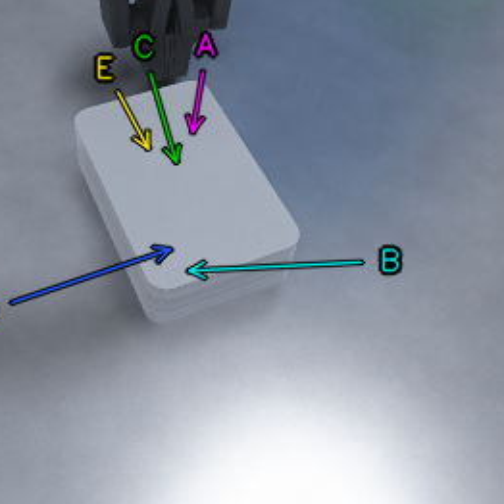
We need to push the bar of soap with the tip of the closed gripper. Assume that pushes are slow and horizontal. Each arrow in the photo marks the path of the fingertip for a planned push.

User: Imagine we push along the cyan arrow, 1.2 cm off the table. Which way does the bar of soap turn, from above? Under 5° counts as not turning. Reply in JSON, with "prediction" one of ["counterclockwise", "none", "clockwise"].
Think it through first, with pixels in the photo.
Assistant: The push goes from [361, 262] to [189, 270].
In the photo, it goes mostly left.
The center of mass is at [178, 194].
The push's line passes below the center of mass.
Pushing left, below the center of mass, turns it clockwise.
Answer: {"prediction": "clockwise"}
